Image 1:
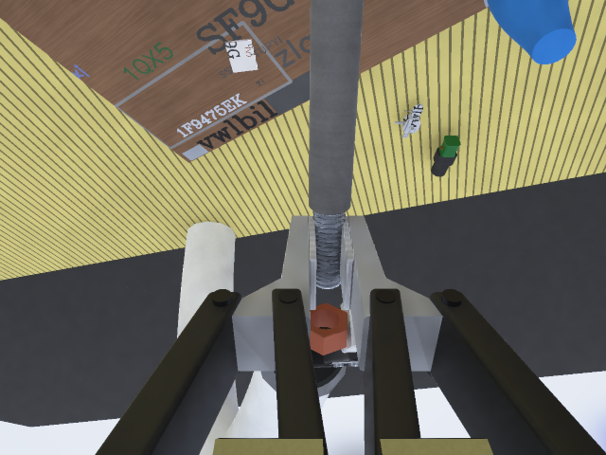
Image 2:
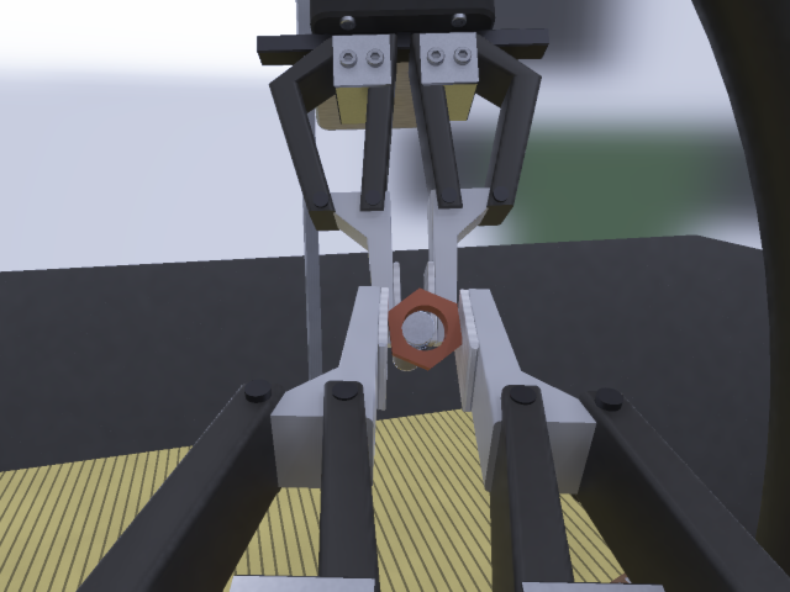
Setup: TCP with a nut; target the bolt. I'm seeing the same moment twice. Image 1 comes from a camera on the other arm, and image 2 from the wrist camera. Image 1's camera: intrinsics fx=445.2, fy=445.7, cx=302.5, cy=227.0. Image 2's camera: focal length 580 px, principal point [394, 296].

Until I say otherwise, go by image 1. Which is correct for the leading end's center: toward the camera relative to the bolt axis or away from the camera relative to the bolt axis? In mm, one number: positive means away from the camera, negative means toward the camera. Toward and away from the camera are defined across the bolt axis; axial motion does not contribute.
4
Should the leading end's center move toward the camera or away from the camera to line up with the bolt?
Toward
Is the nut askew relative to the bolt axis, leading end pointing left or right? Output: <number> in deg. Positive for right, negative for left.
0
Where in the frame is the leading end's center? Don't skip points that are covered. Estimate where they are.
[325, 319]
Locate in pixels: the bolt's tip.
[326, 280]
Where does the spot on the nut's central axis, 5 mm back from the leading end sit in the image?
[324, 329]
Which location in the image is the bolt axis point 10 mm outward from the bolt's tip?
[325, 304]
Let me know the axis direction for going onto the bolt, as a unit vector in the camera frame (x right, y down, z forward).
[0.00, -0.87, -0.50]
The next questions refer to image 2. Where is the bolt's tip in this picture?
[417, 327]
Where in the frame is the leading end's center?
[422, 332]
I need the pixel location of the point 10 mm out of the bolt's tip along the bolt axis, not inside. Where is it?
[419, 322]
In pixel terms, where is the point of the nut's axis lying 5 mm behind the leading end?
[424, 329]
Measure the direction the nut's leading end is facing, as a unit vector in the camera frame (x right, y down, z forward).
[-0.01, 0.18, 0.98]
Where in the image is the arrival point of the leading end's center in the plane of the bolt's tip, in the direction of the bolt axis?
[418, 341]
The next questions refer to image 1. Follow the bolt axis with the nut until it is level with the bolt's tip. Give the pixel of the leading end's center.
[326, 273]
